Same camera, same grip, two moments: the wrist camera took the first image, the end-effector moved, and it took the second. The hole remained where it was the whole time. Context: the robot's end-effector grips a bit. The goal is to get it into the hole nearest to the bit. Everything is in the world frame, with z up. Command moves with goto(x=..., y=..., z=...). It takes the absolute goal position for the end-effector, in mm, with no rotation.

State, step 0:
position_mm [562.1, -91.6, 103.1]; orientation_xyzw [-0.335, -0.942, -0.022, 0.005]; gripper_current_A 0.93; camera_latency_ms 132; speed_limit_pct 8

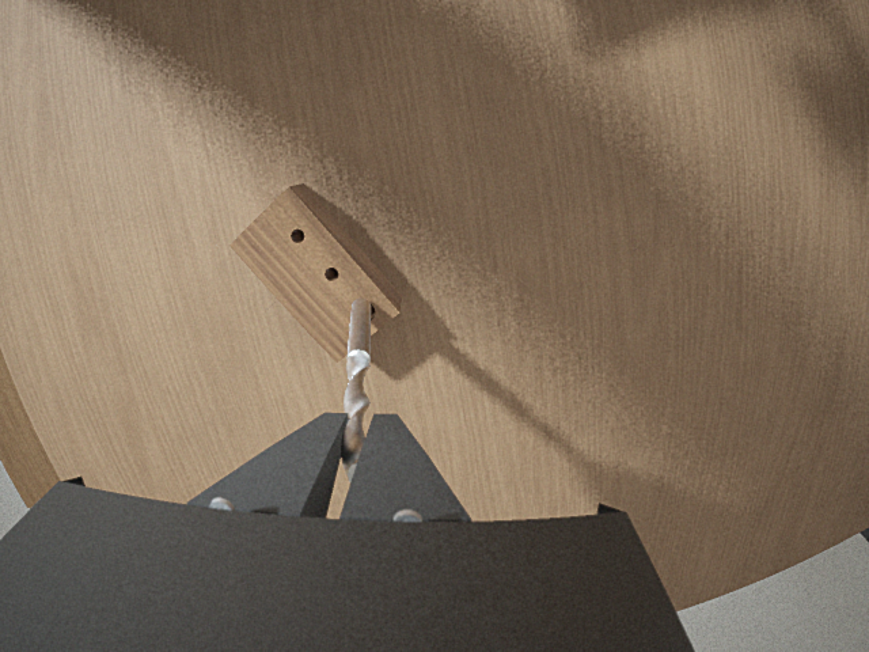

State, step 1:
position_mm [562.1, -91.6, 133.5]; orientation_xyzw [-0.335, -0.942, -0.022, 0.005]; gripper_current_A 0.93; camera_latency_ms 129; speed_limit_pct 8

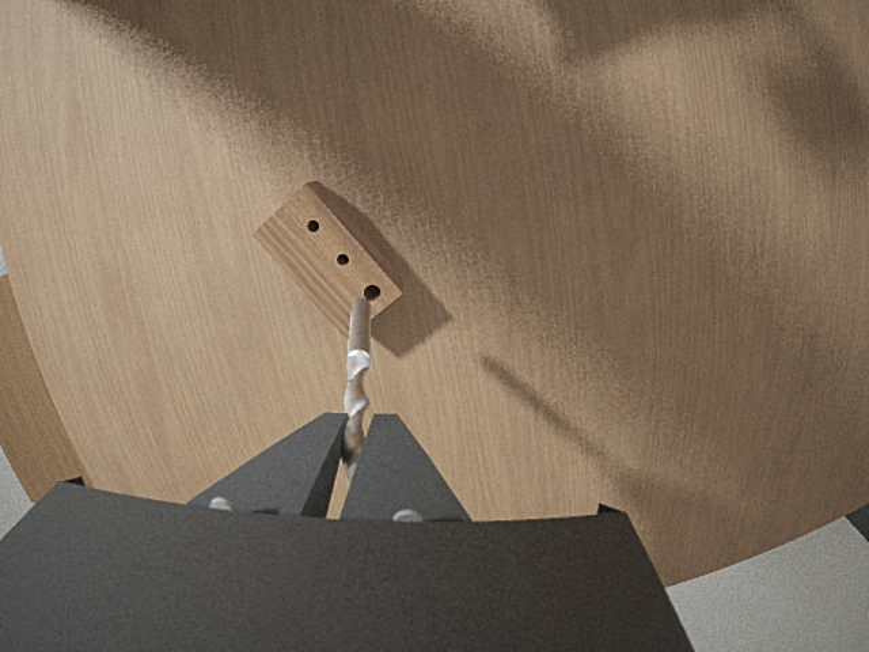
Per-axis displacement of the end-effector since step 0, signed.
[0.0, 0.0, 30.4]
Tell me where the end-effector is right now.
[562.1, -91.6, 133.5]
